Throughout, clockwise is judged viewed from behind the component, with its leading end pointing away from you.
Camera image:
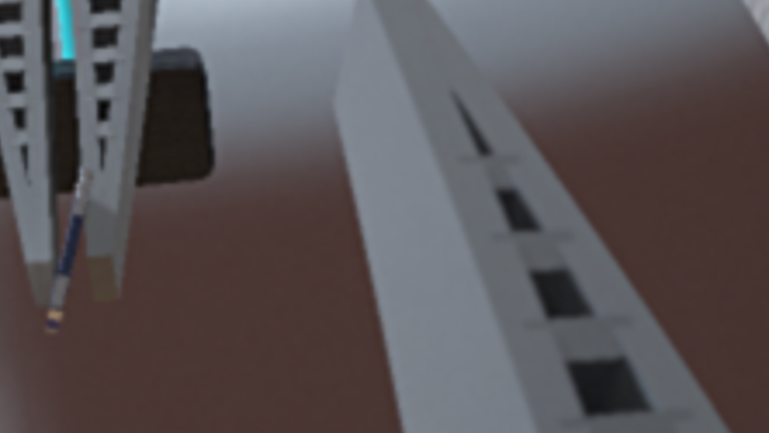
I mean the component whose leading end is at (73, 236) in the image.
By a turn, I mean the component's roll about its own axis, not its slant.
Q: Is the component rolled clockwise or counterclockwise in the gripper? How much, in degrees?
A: 17° counterclockwise
